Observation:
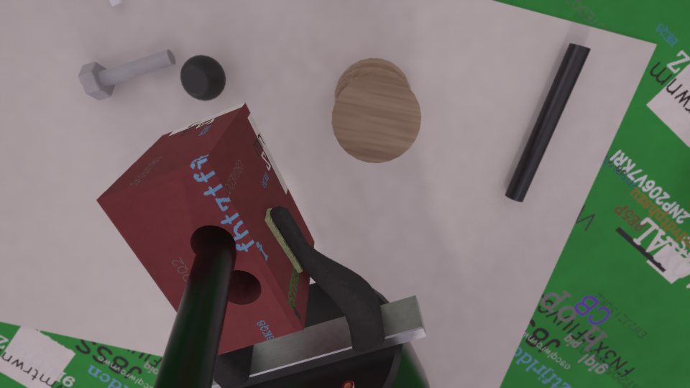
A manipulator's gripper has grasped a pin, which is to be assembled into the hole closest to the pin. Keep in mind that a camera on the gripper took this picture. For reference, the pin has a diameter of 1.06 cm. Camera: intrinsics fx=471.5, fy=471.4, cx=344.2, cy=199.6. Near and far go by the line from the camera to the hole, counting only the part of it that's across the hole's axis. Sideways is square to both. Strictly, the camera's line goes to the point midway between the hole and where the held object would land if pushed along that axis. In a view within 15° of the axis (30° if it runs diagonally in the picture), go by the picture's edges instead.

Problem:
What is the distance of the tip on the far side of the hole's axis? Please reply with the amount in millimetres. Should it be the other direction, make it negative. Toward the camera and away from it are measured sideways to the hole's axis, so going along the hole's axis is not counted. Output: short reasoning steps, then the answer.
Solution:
Tip at (217, 253), hole at (213, 244)
Gap along the axis ≈ 0.9 mm
Pushed straight in, it lands at (217, 251)
Its miss has a component of 4.7 px further from the camera
Scale that way ≈ 2.98 px/mm
Offset = 4.7 / 2.98 = 1.6 mm
Final answer: 1.6
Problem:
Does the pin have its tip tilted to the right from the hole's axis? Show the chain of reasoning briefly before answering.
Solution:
Tip at (217, 253)
30 mm back along its center line: (197, 332)
If it were straight, that would be at (182, 331)
The difference has a component of 13.4 px to the right
At about 4.67 px/mm, that's 13.4 / 4.67 = 2.9 mm
Its back end leans asin(2.9 / 30) = 6° that way, so its tip points to the left
Final answer: No
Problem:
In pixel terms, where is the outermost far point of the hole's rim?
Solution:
(205, 261)
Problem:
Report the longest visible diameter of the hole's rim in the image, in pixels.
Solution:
46
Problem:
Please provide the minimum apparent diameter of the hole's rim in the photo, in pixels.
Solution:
37
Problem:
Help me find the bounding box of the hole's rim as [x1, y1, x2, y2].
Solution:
[190, 225, 235, 263]
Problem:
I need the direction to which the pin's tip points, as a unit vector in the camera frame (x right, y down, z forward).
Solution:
[-0.09, -0.47, 0.88]
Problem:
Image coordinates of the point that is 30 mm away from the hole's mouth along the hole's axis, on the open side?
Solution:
(177, 320)
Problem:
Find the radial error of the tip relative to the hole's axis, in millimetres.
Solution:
2.5
